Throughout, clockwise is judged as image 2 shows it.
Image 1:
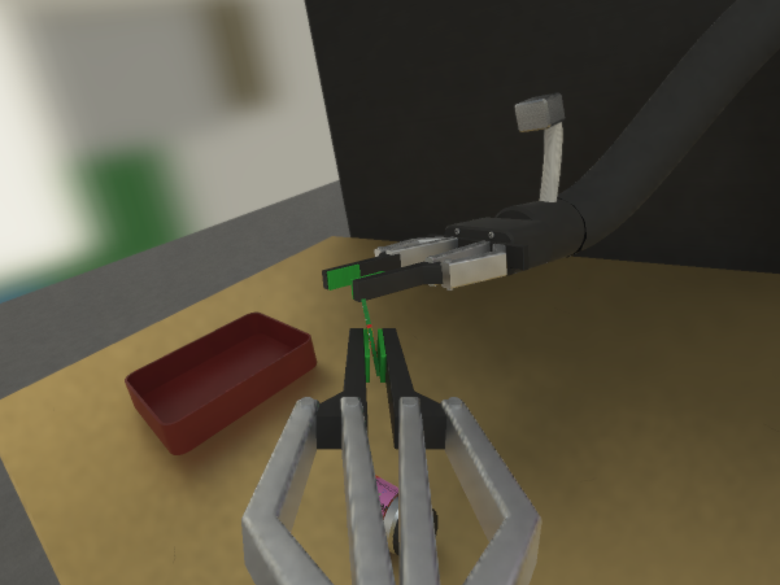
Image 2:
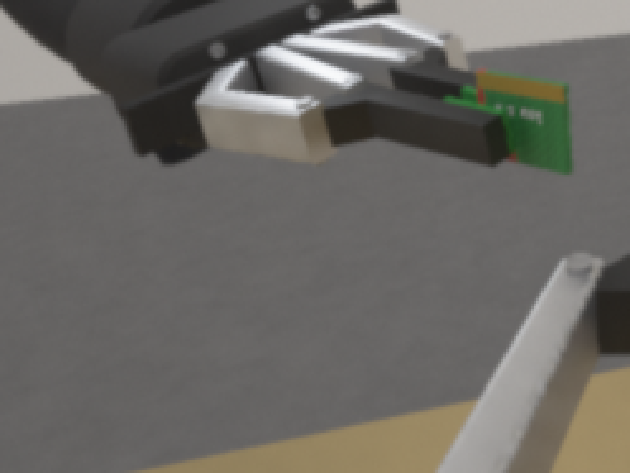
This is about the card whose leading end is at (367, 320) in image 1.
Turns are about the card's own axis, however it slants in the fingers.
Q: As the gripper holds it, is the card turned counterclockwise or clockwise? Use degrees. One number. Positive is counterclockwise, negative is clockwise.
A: -11
